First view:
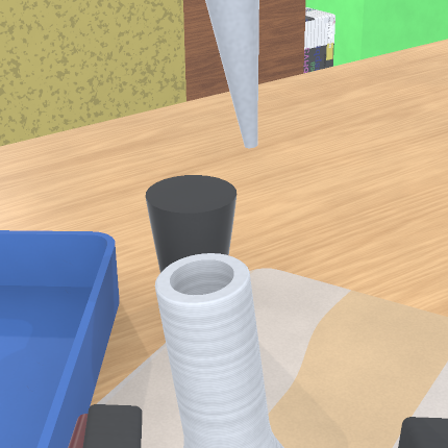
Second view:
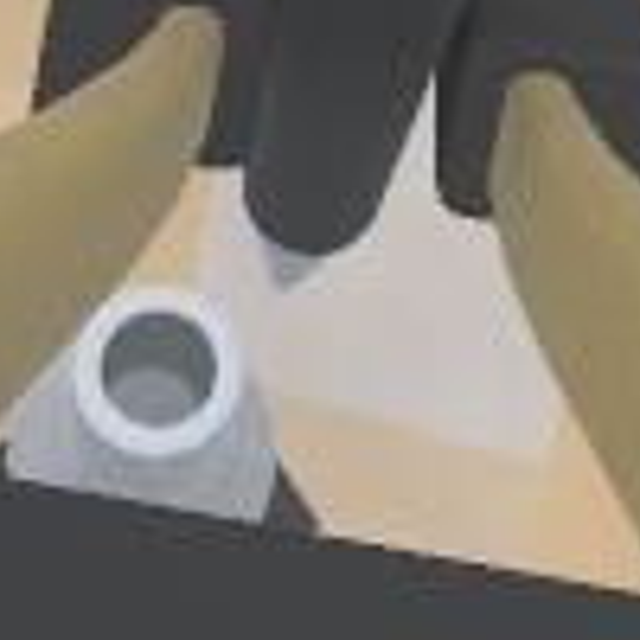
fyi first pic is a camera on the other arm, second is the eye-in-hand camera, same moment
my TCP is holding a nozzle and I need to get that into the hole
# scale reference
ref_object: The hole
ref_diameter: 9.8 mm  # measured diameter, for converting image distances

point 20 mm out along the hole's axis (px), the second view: [166, 324]
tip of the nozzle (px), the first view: [251, 145]
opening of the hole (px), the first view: [201, 276]
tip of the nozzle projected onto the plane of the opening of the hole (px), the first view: [266, 269]
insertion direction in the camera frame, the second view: [-0.11, 0.36, 0.93]
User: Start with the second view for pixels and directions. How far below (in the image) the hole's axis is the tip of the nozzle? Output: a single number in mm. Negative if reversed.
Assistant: -3.5
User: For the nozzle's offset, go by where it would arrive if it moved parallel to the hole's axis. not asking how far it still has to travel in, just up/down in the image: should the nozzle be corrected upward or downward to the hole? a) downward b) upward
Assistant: a
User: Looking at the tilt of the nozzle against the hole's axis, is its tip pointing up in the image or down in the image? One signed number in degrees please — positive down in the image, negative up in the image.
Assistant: 1
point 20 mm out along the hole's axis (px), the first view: [182, 155]
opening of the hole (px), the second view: [158, 368]
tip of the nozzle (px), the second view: [284, 280]
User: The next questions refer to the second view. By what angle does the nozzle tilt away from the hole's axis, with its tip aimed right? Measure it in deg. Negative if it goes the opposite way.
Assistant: 1
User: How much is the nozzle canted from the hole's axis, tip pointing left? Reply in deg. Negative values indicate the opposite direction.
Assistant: -1
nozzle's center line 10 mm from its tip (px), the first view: [242, 76]
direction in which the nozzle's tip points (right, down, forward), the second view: [-0.10, 0.37, 0.92]
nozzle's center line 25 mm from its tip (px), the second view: [307, 203]
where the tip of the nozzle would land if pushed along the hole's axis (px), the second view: [266, 328]
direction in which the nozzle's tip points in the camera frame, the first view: [0.17, 0.88, 0.44]
